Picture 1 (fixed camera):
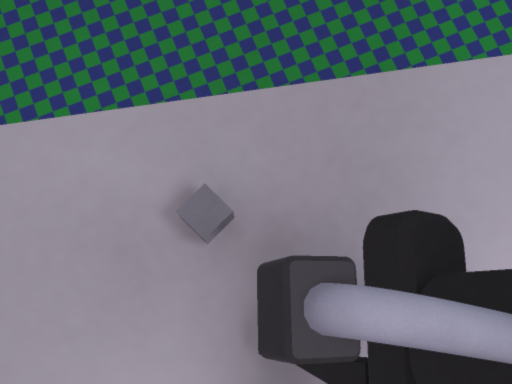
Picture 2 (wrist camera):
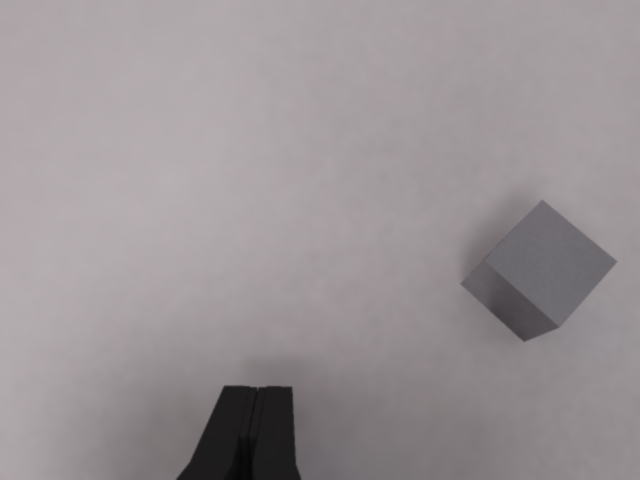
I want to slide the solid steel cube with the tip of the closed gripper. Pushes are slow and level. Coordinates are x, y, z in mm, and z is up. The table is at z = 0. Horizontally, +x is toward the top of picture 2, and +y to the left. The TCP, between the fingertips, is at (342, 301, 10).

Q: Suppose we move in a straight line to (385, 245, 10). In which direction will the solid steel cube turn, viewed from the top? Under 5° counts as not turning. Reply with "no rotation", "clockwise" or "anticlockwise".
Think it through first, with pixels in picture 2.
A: The push goes from (259, 422) to (485, 245).
In picture 2, it goes mostly right.
The center of mass is at (532, 273).
The push's line passes above the center of mass.
Pushing right, above the center of mass, turns it clockwise.
Answer: clockwise
